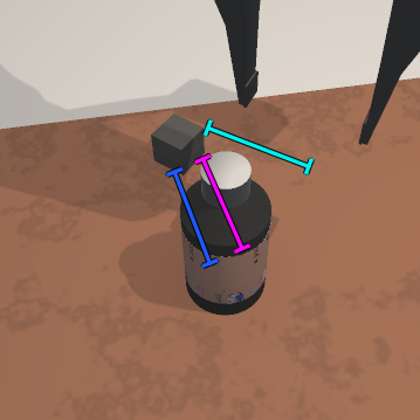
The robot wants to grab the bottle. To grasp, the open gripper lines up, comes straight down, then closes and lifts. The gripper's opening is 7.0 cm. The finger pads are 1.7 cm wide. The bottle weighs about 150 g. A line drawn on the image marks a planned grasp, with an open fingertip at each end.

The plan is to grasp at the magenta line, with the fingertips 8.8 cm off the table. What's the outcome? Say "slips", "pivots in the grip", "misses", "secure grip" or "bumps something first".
secure grip
